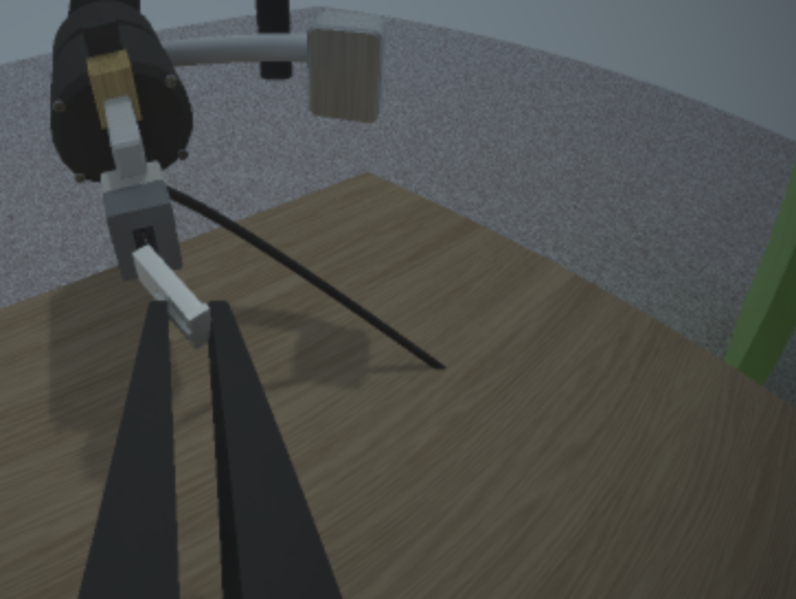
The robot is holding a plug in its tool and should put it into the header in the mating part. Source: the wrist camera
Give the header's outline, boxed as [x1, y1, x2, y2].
[132, 225, 159, 262]
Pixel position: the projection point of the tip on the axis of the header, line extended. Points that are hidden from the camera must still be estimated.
(150, 265)
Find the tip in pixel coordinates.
(143, 262)
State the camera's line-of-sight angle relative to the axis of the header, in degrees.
40 degrees
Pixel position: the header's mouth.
(146, 244)
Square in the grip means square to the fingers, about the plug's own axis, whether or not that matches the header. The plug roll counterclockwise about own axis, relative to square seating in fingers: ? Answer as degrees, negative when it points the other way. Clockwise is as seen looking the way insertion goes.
12
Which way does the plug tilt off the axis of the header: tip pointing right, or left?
Left
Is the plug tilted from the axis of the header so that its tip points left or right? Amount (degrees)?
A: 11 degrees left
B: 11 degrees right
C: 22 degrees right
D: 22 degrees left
D
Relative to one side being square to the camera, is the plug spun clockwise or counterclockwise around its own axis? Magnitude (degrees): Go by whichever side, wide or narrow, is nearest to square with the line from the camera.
Clockwise, 17 degrees
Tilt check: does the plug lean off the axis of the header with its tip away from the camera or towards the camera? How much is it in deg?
Towards, 5 degrees
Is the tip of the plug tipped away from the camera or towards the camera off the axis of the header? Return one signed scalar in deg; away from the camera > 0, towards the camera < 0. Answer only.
-5
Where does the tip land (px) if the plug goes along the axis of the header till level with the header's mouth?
(139, 241)
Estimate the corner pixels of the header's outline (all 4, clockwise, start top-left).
(132, 230), (152, 225), (159, 257), (140, 262)
